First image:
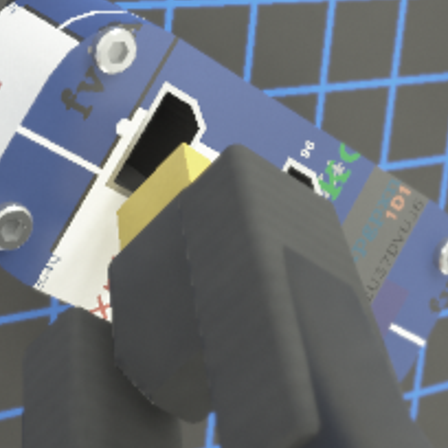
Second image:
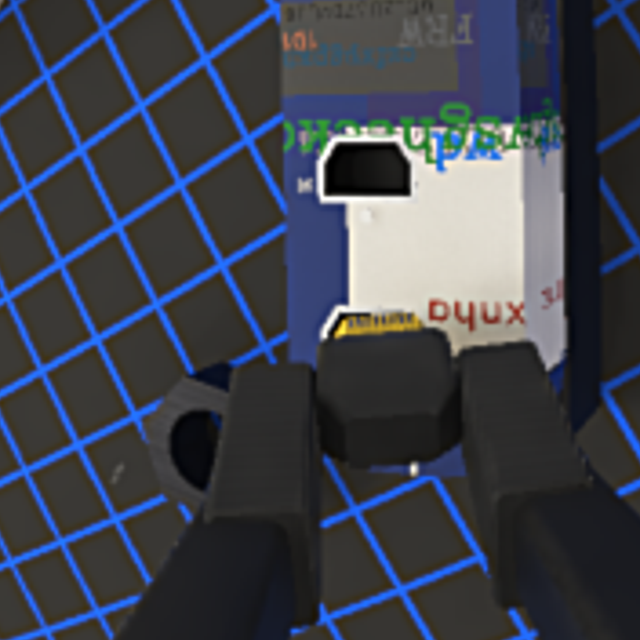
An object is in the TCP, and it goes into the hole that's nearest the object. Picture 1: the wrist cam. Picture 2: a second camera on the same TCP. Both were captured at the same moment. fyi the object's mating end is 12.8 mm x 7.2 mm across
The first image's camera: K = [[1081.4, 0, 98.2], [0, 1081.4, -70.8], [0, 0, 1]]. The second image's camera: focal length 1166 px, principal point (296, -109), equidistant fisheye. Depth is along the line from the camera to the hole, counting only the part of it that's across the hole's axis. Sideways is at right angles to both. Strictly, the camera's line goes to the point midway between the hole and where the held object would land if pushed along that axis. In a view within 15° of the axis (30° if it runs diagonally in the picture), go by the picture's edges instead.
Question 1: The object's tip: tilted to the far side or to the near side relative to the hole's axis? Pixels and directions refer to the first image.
Far side

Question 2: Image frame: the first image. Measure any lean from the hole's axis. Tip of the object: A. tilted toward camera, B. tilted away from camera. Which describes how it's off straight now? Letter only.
B

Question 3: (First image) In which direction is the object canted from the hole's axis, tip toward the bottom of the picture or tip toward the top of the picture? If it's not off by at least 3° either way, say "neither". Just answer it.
Up

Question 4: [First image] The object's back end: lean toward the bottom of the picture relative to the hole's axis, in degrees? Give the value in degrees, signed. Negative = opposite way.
+26
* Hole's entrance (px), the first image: (160, 148)
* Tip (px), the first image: (171, 189)
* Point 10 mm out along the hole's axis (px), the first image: (204, 178)
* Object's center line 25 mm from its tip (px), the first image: (198, 348)
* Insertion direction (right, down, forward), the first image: [-0.46, -0.18, 0.87]
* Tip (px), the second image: (381, 338)
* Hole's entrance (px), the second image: (370, 339)
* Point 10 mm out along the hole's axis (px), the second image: (339, 355)
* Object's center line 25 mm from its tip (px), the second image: (390, 423)
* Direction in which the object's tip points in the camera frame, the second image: [0.03, -0.02, 1.00]
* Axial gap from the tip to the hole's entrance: 4.3 mm
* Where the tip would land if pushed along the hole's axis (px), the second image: (394, 332)
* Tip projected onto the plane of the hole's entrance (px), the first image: (154, 176)

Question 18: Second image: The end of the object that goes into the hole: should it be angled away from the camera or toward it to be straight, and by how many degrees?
Toward the camera, 18°

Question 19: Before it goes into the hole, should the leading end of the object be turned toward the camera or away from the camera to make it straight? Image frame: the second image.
toward
